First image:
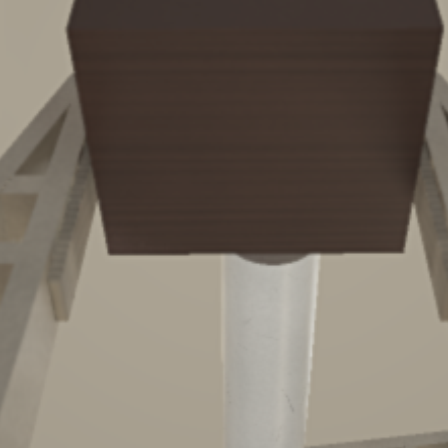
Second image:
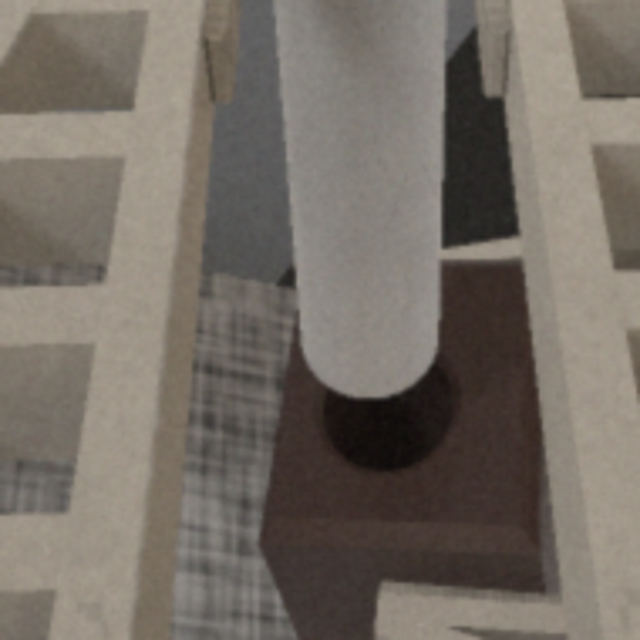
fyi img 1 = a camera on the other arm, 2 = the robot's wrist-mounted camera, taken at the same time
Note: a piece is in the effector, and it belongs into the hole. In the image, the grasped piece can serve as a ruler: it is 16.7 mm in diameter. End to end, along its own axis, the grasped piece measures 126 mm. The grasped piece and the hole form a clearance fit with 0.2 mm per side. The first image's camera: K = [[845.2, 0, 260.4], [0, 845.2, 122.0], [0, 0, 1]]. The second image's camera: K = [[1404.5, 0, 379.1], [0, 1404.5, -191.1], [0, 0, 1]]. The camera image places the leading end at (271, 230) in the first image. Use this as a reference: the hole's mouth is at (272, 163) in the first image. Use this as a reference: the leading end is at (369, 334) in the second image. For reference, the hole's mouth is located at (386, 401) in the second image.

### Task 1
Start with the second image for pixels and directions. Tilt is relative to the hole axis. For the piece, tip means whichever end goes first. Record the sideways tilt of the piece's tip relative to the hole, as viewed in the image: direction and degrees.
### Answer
Left, 7°
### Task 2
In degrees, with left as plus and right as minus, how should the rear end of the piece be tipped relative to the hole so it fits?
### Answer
+7°
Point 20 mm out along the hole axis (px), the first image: (271, 246)
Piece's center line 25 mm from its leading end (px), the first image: (267, 332)
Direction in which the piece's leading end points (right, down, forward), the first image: [0.02, -0.82, -0.57]
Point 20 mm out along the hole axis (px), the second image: (363, 313)
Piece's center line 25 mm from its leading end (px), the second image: (366, 205)
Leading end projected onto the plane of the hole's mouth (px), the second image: (387, 401)
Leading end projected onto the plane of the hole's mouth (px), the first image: (272, 163)
